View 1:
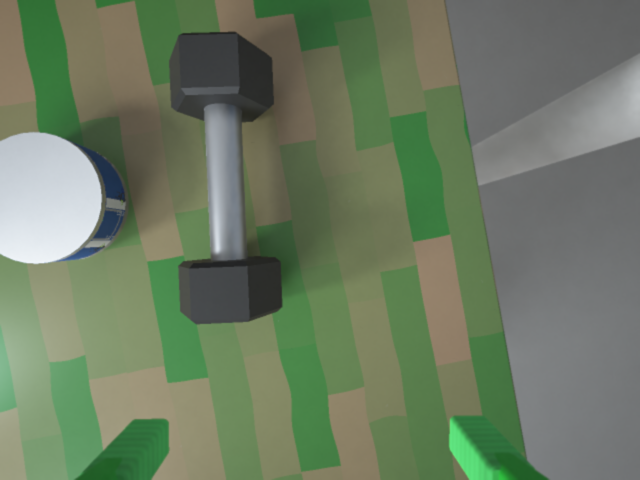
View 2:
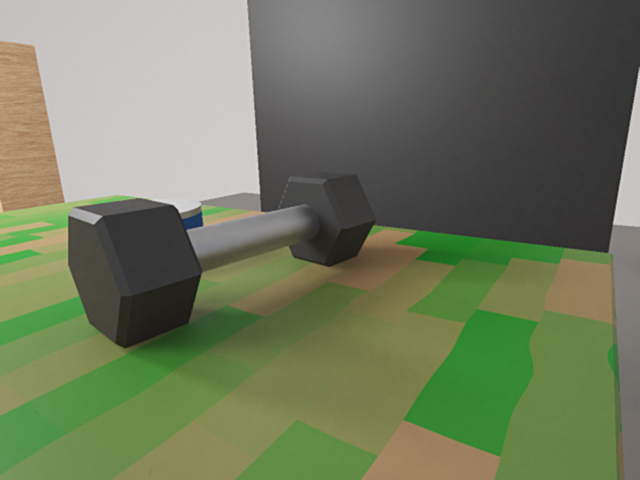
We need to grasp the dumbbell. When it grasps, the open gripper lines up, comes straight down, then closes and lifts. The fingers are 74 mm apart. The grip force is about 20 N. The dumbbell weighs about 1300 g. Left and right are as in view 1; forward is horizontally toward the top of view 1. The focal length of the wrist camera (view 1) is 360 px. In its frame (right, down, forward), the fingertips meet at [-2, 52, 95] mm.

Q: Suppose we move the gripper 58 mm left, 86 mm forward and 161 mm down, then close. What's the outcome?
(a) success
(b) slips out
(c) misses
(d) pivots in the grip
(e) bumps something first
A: a
